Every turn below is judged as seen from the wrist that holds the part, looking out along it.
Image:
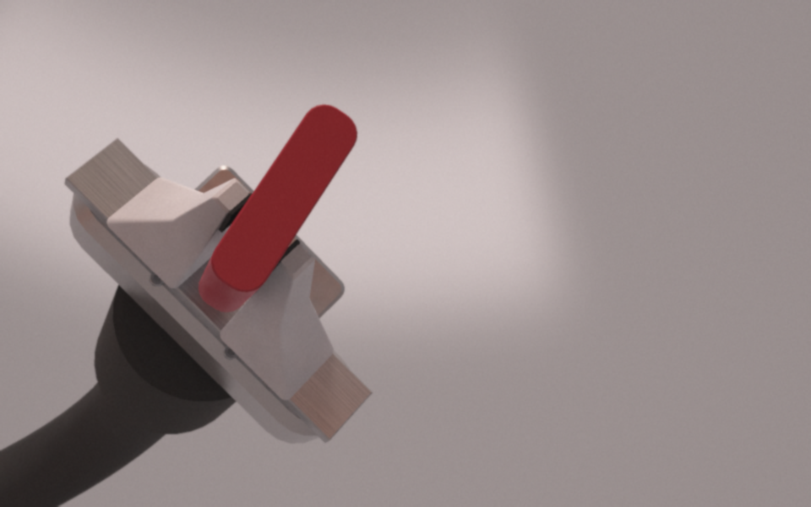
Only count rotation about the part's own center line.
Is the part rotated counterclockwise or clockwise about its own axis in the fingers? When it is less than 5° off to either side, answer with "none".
clockwise
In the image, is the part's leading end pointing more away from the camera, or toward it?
toward
